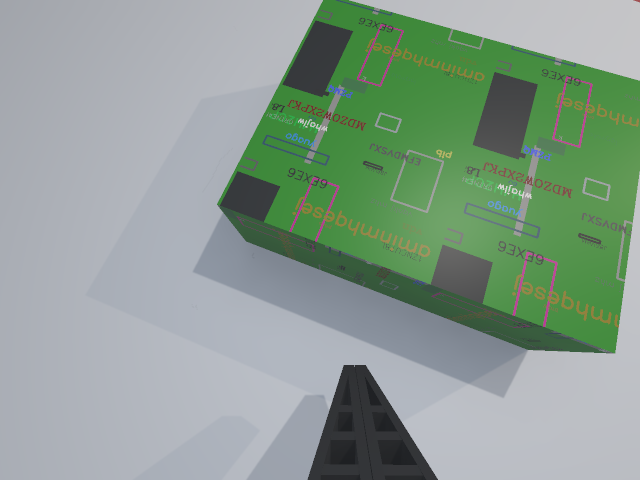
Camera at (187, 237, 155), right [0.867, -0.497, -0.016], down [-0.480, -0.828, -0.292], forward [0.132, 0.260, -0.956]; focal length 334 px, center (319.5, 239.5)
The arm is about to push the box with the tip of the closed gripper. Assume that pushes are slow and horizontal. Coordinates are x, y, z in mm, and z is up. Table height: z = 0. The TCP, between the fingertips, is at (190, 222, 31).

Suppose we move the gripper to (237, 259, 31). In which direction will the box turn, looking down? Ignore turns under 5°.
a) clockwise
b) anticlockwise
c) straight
c
